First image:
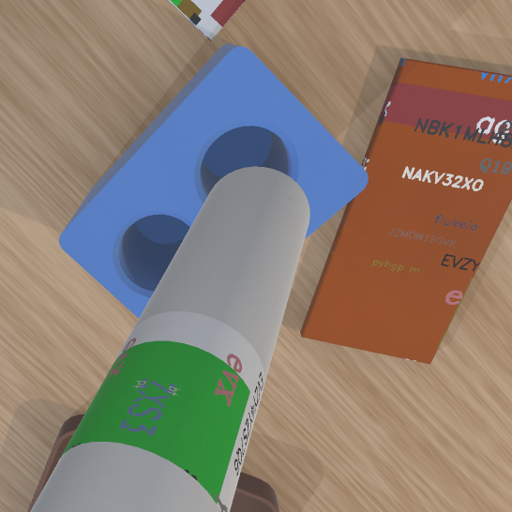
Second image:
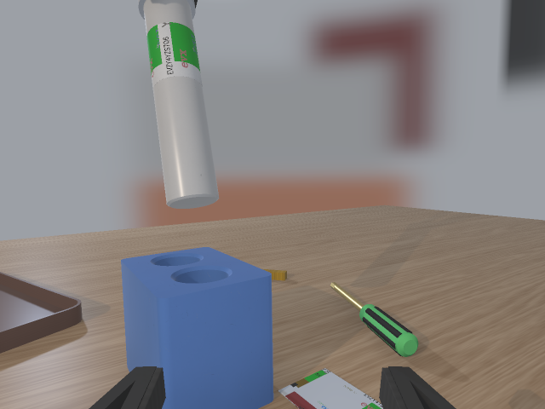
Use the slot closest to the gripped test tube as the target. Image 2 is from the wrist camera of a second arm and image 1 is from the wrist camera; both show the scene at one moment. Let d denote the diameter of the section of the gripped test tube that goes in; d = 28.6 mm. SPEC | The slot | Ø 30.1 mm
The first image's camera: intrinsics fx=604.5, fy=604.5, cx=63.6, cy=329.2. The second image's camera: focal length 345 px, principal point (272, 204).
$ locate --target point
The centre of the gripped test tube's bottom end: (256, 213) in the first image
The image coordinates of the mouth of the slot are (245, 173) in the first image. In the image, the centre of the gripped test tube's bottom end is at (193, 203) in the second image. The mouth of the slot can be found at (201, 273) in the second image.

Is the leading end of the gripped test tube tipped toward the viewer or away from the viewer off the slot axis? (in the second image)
Toward
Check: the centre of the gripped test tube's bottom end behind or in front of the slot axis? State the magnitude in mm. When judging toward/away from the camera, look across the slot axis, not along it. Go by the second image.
1 mm behind
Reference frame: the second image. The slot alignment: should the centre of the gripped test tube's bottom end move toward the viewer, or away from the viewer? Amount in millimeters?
1 mm toward
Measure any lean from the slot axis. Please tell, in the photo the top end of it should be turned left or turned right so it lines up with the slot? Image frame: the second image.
right
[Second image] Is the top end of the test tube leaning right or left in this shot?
Left.
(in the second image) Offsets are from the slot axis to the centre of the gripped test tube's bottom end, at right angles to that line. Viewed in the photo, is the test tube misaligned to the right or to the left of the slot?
Left
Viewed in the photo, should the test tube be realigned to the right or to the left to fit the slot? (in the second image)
Right
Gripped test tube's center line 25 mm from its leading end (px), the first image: (237, 258)
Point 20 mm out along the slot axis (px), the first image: (250, 186)
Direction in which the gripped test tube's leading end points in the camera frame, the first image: [0.41, -0.59, 0.69]
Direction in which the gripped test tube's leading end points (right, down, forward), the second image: [0.17, 0.97, -0.19]
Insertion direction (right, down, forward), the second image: [0.02, 1.00, 0.10]
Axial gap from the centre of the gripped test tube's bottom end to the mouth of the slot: 40 mm
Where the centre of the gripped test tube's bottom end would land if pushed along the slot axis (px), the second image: (196, 273)
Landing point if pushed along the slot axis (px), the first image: (245, 182)
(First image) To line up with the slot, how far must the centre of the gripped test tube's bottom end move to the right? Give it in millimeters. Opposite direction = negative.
0
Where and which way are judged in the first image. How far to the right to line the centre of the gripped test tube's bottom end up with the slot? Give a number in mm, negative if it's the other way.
0
